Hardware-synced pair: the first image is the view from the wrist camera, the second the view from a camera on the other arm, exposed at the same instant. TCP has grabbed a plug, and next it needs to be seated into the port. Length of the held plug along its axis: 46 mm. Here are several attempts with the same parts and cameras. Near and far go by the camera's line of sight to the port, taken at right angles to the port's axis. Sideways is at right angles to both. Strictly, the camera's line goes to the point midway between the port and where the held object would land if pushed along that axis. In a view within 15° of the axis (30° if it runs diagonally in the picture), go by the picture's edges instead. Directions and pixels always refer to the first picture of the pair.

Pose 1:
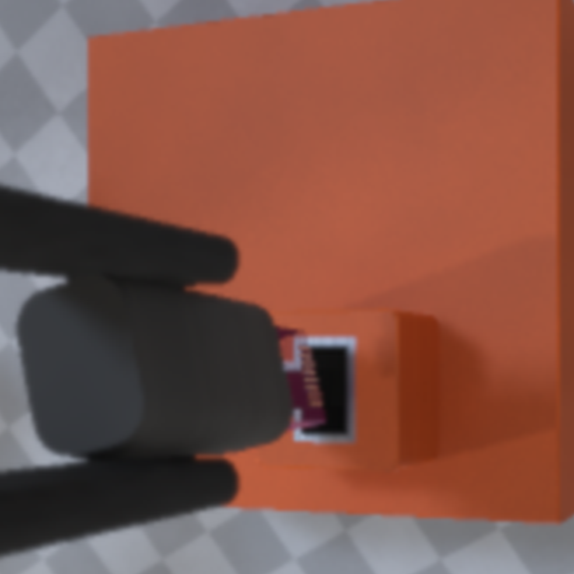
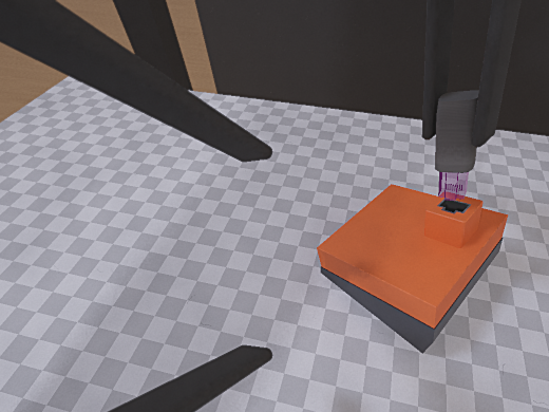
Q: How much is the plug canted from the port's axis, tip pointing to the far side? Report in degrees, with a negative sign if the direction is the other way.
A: 1.3
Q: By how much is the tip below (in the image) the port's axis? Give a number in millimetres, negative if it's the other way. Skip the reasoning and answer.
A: -1.0
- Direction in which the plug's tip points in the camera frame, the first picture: [0.34, 0.04, 0.94]

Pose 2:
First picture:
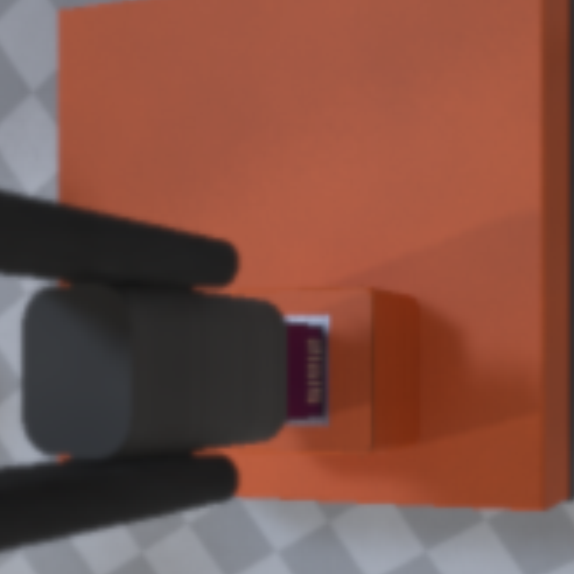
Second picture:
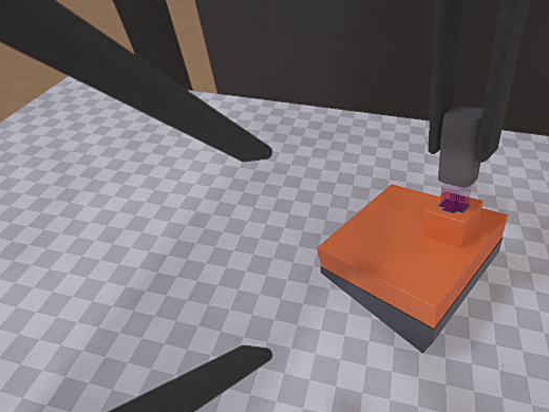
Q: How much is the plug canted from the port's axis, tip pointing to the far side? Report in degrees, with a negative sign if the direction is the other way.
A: 0.0
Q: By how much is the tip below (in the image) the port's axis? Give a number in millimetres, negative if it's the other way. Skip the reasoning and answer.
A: 0.0
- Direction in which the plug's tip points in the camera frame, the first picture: [0.36, 0.00, 0.93]

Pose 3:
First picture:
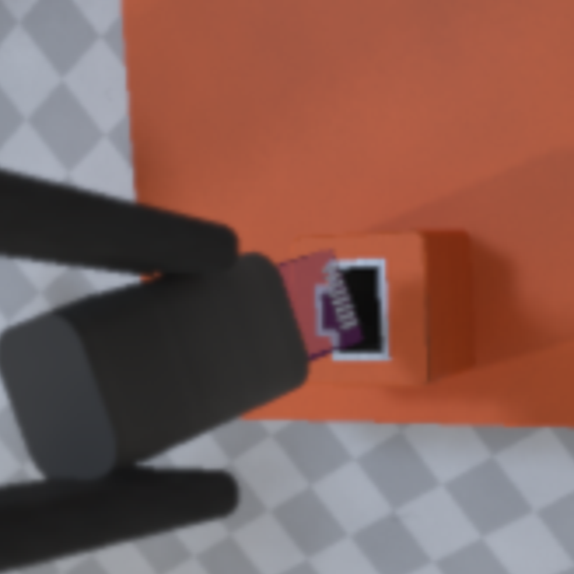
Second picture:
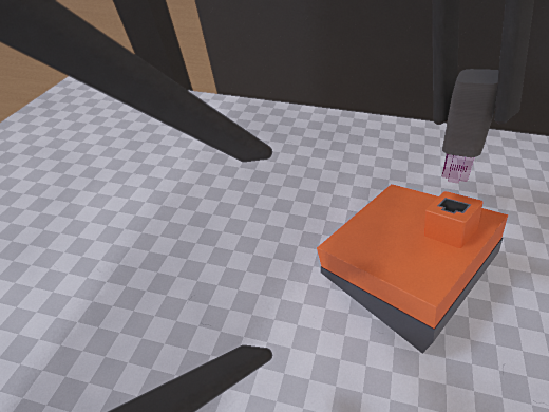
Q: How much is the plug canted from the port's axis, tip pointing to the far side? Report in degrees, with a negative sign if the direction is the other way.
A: -5.8
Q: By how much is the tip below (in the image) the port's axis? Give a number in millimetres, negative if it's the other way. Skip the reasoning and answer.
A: -1.9
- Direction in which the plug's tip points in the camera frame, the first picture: [0.49, -0.25, 0.83]

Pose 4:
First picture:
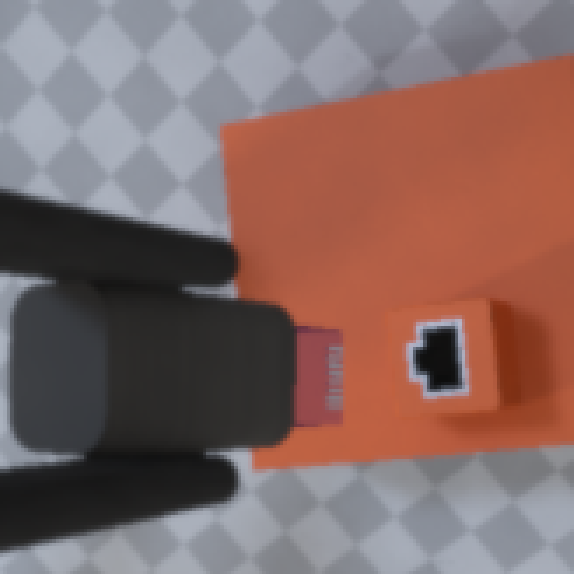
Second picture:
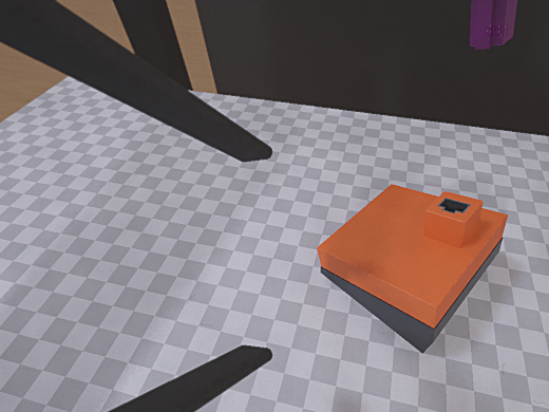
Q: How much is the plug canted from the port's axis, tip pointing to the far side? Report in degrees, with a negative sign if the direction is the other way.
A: -7.8
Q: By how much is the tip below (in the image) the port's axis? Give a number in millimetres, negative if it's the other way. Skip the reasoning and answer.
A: 3.2
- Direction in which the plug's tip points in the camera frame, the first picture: [0.46, 0.02, 0.89]

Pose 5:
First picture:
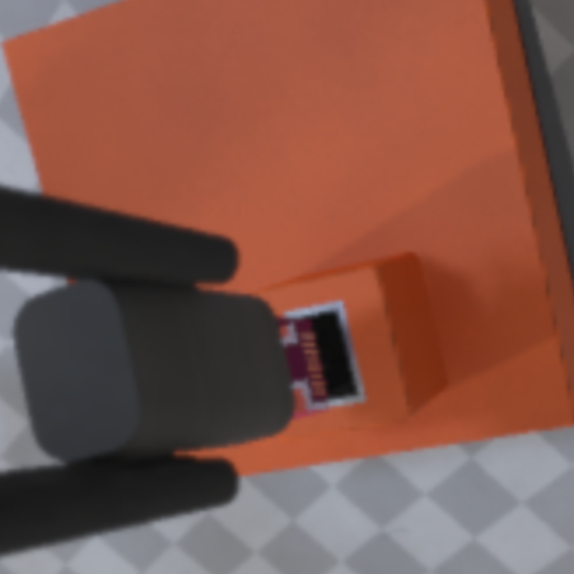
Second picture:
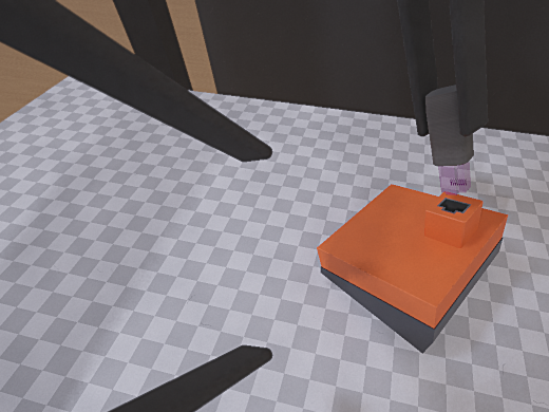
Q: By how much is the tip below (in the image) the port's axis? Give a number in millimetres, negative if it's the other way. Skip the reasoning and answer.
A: 0.0
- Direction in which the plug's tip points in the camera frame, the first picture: [0.36, 0.00, 0.93]
